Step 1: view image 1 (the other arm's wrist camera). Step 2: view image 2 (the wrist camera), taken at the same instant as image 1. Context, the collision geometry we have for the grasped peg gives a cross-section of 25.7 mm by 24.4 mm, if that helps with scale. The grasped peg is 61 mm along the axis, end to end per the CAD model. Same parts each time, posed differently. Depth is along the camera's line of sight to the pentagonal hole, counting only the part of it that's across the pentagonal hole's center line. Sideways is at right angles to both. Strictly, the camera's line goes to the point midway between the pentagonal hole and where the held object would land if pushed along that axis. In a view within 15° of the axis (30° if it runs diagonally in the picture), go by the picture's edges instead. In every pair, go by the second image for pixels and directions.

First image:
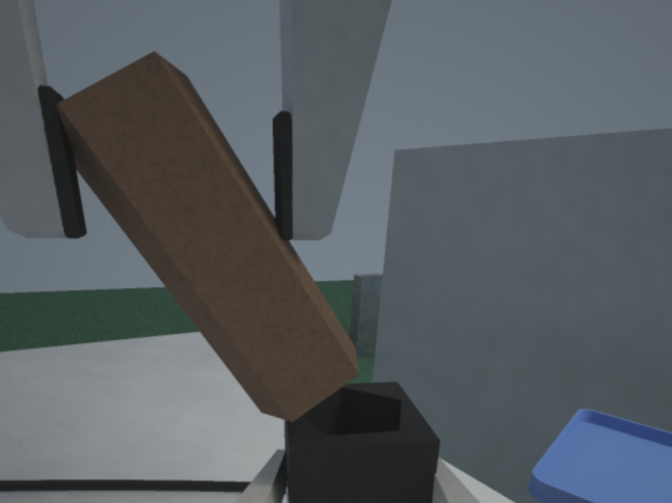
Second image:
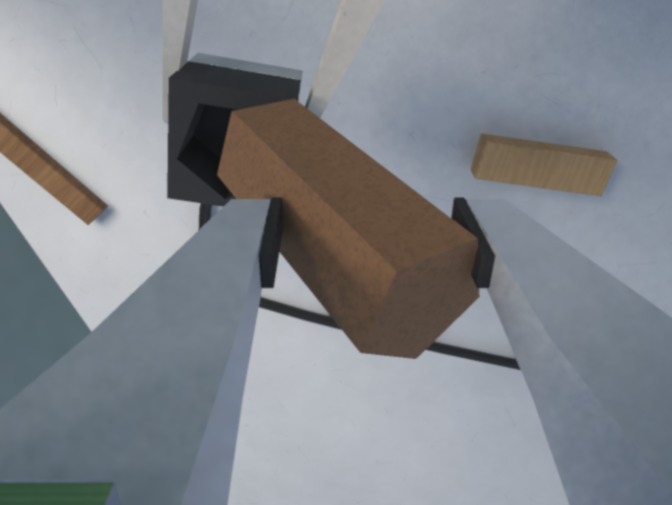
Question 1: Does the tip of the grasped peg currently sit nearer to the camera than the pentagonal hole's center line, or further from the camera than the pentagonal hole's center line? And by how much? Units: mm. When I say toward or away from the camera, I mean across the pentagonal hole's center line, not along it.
Nearer, 9.0 mm
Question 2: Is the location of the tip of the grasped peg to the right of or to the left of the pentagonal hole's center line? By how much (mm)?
Right, 8.2 mm

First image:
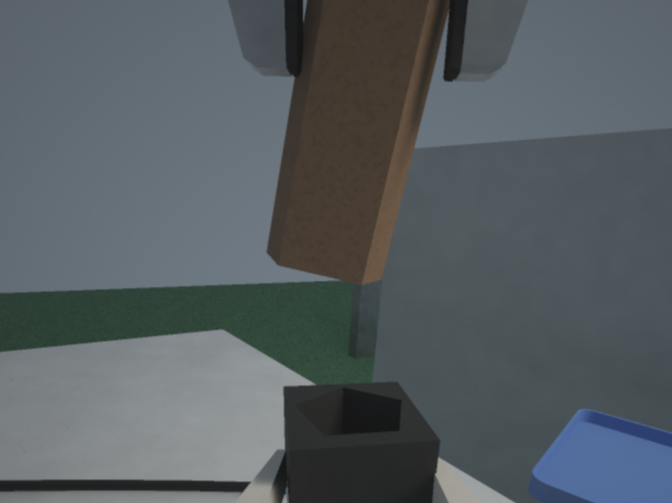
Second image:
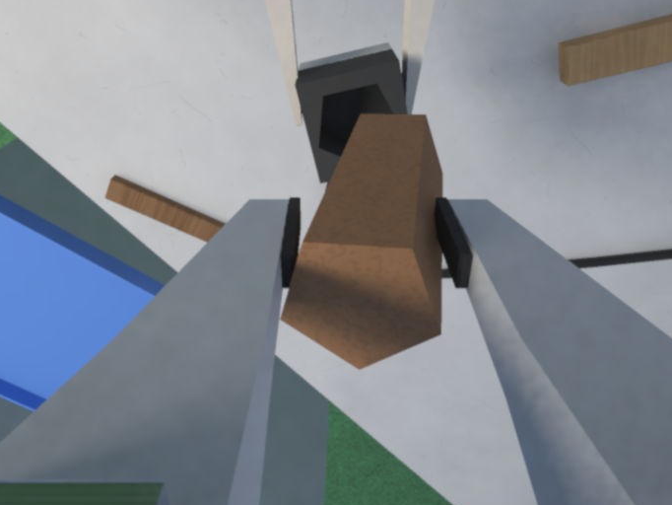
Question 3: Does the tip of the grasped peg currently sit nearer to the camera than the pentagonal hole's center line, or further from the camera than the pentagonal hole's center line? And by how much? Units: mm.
Nearer, 0.9 mm
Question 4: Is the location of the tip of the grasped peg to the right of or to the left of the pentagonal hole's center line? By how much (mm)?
Right, 7.6 mm
